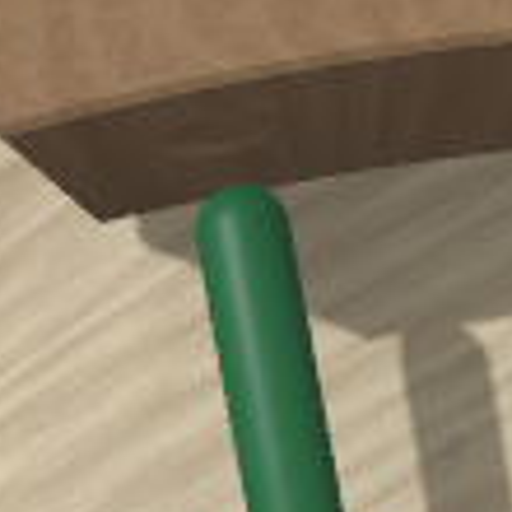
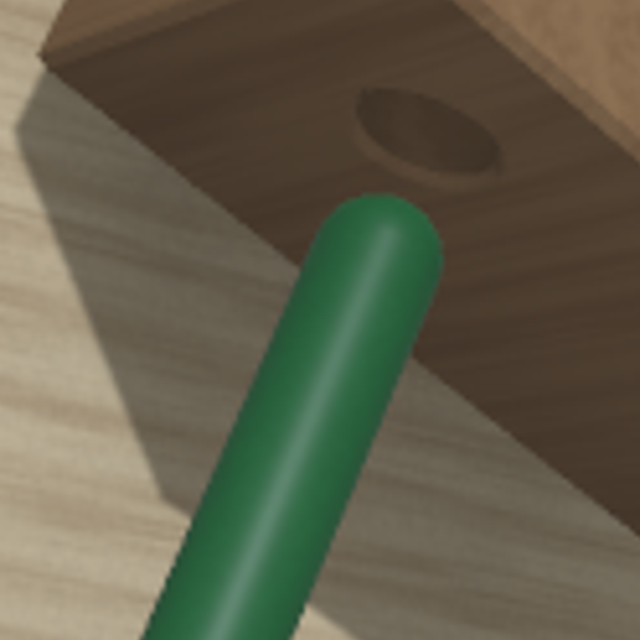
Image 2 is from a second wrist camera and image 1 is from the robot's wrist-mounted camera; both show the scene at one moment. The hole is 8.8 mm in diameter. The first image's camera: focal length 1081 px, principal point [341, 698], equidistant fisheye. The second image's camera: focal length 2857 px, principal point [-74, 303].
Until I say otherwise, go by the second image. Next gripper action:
It's lined up and straight, so push it straight in.
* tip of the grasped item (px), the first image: [234, 187]
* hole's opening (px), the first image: [221, 135]
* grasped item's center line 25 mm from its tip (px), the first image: [290, 487]
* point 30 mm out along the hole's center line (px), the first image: [286, 493]
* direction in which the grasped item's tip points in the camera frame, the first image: [-0.18, -0.96, -0.23]
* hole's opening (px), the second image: [422, 140]
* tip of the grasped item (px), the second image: [399, 207]
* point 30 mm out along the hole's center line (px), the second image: [234, 580]
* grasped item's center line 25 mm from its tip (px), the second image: [242, 577]
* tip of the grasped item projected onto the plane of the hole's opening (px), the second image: [426, 143]
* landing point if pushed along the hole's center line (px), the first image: [225, 135]
